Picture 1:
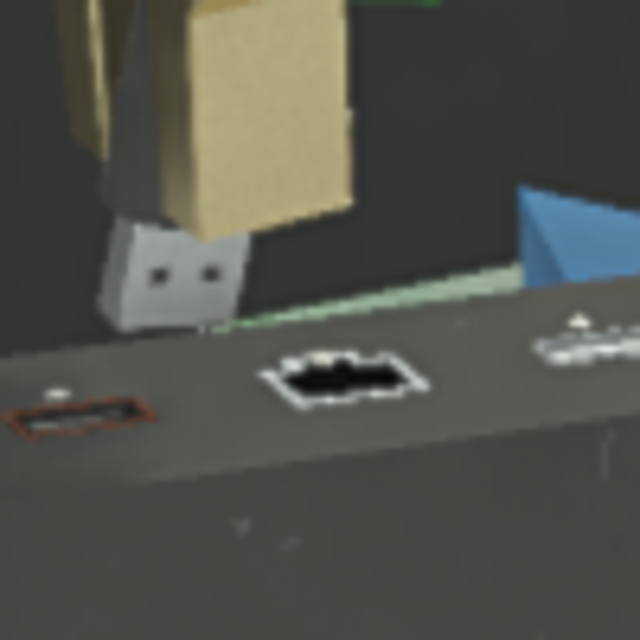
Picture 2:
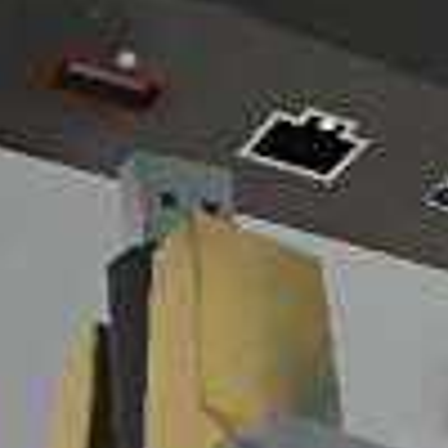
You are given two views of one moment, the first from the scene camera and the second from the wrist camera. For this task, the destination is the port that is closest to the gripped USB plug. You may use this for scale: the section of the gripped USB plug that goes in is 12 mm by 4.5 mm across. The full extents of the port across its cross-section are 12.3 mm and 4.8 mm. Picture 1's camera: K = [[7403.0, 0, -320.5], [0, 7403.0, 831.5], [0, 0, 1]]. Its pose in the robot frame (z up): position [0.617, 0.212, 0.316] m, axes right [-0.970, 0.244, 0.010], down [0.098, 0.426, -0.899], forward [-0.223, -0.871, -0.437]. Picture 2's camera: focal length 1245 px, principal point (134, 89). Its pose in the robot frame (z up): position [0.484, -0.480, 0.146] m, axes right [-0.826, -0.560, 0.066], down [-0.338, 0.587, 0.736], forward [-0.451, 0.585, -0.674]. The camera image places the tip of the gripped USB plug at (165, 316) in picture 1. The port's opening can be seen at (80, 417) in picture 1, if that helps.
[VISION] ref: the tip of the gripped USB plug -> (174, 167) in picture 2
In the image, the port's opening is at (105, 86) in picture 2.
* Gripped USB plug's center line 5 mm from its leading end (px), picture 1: (174, 269)
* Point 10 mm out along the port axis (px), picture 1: (83, 317)
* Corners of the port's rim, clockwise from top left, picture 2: (65, 58), (162, 88), (142, 114), (47, 85)
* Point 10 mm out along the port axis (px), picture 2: (109, 154)
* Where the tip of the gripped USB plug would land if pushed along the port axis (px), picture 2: (167, 106)
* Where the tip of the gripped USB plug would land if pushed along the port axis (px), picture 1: (161, 406)
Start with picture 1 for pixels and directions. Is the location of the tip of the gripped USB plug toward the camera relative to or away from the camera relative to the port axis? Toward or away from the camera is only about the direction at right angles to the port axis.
Away
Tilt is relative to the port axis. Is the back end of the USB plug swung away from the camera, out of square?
No
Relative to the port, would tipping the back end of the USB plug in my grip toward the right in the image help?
No
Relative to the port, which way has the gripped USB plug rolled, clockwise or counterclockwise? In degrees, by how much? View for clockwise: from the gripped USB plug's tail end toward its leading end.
0 degrees
